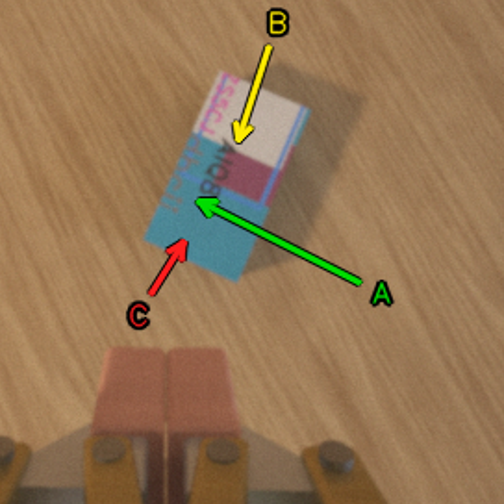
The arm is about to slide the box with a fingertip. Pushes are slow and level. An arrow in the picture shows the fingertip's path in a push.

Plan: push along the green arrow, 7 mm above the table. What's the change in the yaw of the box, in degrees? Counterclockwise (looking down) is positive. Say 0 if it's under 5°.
-46
